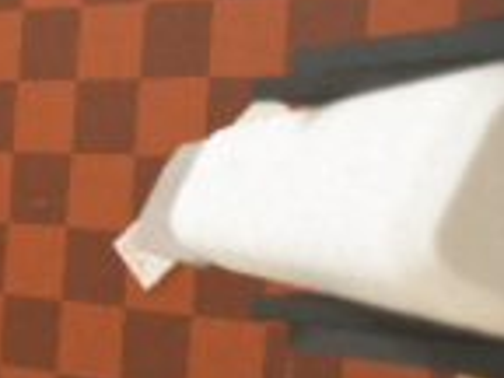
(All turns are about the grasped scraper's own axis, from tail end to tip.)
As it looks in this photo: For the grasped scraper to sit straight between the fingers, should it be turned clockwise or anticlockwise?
anticlockwise
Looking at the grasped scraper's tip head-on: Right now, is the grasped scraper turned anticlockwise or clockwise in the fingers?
anticlockwise
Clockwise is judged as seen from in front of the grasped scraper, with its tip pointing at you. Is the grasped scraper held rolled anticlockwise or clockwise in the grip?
anticlockwise
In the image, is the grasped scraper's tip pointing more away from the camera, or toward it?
away
